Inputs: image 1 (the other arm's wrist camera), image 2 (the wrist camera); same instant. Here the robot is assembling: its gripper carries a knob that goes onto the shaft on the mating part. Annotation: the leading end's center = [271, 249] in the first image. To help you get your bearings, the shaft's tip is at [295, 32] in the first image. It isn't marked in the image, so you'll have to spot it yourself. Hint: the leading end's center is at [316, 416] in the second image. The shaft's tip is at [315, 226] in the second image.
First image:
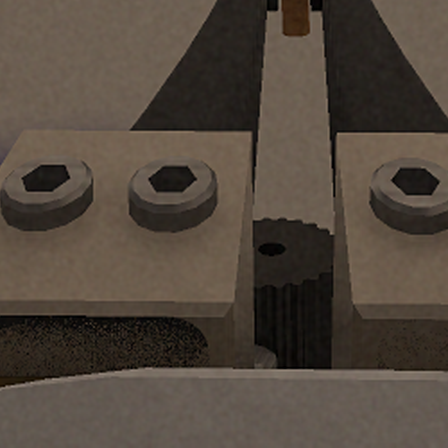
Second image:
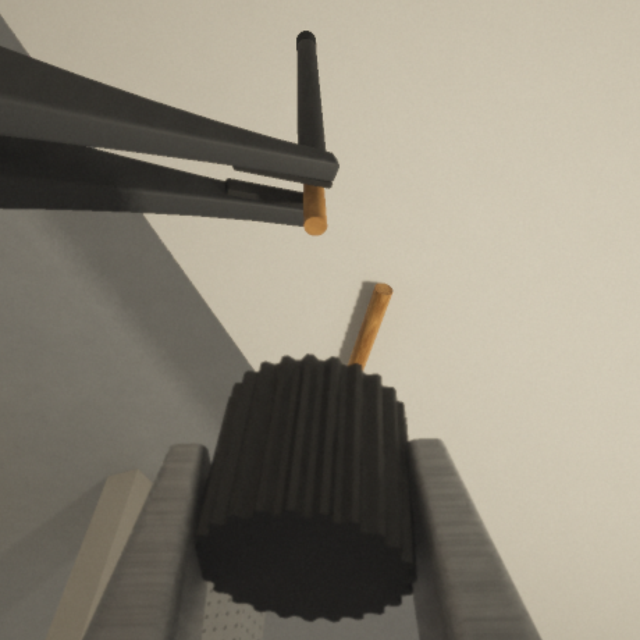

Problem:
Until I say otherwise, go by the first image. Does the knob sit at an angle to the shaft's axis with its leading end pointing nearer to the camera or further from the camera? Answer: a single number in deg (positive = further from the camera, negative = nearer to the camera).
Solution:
6.7

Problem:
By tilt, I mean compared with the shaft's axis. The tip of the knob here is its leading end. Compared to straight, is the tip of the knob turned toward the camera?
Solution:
No
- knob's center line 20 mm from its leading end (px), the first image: [273, 346]
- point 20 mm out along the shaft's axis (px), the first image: [297, 130]
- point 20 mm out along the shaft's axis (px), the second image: [318, 286]
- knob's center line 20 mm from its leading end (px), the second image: [304, 542]
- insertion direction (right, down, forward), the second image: [-0.02, -0.58, 0.81]
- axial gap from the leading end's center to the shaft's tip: 45 mm
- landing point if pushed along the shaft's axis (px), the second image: [310, 246]
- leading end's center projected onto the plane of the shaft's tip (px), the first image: [266, 32]

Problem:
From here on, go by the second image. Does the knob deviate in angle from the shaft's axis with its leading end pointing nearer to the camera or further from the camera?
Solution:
further

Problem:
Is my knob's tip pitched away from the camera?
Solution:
Yes.
